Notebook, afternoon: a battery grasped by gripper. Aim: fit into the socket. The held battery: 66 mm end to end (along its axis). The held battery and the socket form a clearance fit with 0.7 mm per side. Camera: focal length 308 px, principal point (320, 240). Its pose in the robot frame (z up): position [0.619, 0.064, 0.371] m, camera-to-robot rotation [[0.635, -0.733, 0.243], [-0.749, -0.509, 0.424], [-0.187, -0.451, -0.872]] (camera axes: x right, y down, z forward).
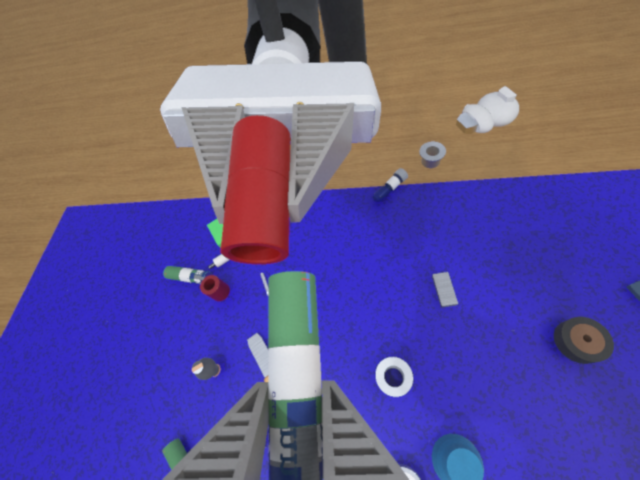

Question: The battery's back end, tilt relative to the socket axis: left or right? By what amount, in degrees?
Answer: right, 2°
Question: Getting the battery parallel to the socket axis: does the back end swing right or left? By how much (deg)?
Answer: left, 2°
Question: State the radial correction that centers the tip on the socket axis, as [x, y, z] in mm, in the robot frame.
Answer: [-9.8, 11.0, 2.8]
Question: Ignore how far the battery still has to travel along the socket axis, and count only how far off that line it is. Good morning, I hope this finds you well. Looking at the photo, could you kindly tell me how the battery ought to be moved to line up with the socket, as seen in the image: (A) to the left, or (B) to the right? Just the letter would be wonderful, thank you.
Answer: A
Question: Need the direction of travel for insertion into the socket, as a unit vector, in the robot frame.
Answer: [0.76, 0.65, 0.10]
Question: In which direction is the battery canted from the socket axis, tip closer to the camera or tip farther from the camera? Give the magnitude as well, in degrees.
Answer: 0°
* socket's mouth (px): (255, 254)
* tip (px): (292, 277)
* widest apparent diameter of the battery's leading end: 46 px
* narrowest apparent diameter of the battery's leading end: 12 px
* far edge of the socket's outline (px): (256, 262)
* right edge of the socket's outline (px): (279, 255)
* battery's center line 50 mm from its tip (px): (296, 422)
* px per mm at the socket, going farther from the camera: 0.8
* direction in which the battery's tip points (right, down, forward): [-0.06, -0.92, 0.38]
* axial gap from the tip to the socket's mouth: 9.7 mm
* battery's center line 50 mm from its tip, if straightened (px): (290, 423)
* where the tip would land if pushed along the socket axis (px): (292, 253)
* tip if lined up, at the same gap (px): (253, 278)
